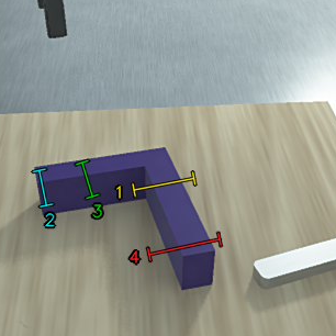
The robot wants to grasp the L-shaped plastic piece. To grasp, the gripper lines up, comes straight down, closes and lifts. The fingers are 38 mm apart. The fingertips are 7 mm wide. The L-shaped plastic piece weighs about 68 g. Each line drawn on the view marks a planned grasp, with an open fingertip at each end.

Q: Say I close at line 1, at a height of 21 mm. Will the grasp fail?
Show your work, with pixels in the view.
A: Open fingertips: (134, 190) and (193, 178)
Way in: clear.
The fingers overlap it by 4 mm from their tips.
Width at the pads: 17 mm
Once gripped, the pads press on it head-on.
Weight: about 68 g
Center of mass: (138, 200), 17 mm horizontally from the middle of where it's gripped
The pads can hold that.
Answer: No.
